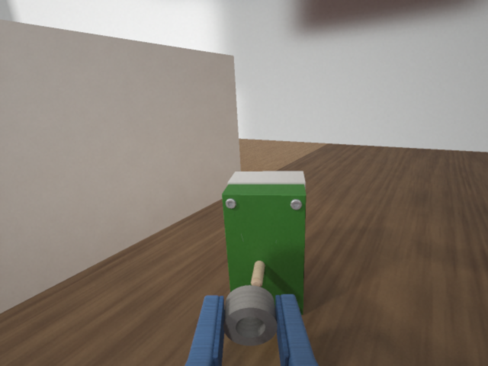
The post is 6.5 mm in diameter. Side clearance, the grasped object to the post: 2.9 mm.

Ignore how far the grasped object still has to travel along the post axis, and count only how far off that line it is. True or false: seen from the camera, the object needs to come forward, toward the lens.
False
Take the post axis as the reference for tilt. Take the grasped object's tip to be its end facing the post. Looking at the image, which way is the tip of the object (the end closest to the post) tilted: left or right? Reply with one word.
left
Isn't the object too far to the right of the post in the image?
No
